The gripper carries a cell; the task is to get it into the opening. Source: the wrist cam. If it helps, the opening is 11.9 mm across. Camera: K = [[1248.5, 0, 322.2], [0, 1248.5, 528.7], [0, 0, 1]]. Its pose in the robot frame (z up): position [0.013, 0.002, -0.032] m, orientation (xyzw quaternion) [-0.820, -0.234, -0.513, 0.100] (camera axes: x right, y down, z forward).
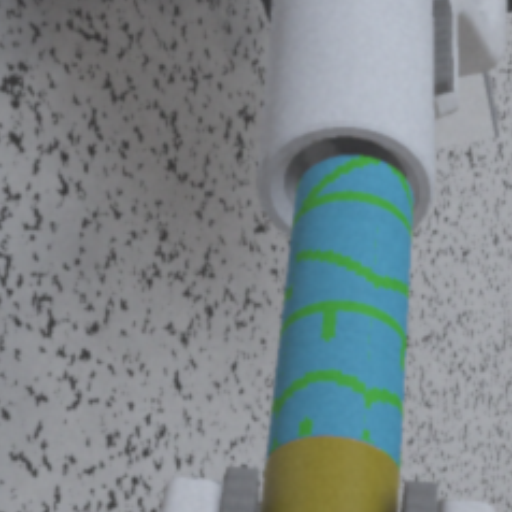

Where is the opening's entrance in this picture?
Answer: (345, 193)

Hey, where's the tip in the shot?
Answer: (354, 196)

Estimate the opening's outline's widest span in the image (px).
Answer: 124 px

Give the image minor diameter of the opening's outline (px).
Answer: 92 px

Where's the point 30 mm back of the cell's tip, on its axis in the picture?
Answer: (331, 483)

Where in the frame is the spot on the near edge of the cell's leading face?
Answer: (356, 154)

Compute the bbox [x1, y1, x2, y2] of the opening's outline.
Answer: [283, 145, 407, 237]

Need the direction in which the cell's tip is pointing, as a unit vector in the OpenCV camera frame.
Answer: [0.07, -0.87, 0.49]

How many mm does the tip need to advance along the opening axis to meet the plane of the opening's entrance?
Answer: 6.2 mm

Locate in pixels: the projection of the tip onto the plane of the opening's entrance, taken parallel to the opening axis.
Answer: (356, 147)

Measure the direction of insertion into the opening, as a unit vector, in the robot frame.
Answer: [0.00, 0.96, -0.26]

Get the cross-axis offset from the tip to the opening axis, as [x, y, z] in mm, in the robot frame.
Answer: [5.0, -0.8, -2.9]

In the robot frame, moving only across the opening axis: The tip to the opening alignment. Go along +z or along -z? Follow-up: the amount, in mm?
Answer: -z, 2.9 mm

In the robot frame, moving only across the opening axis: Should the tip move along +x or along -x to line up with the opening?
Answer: +x

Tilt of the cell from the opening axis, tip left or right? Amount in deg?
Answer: right, 2.0°

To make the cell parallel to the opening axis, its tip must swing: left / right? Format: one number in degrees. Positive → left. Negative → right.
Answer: 2.0

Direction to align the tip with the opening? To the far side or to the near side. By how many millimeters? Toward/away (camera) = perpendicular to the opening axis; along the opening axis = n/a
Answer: far side, 5.8 mm

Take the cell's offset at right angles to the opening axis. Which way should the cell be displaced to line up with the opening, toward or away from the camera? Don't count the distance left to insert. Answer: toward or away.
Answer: away

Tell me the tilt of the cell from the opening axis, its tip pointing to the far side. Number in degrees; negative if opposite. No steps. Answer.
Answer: -1.0

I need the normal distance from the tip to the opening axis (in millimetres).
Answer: 5.8 mm
